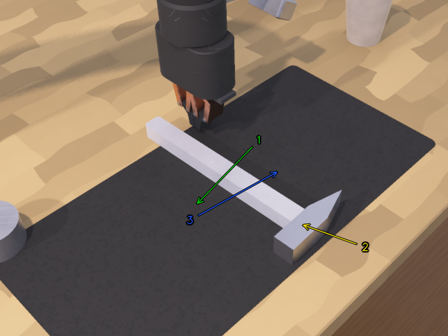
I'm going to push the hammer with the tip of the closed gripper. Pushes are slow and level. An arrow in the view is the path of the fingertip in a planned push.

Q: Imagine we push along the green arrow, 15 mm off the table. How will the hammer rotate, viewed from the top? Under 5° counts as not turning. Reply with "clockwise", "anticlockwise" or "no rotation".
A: anticlockwise
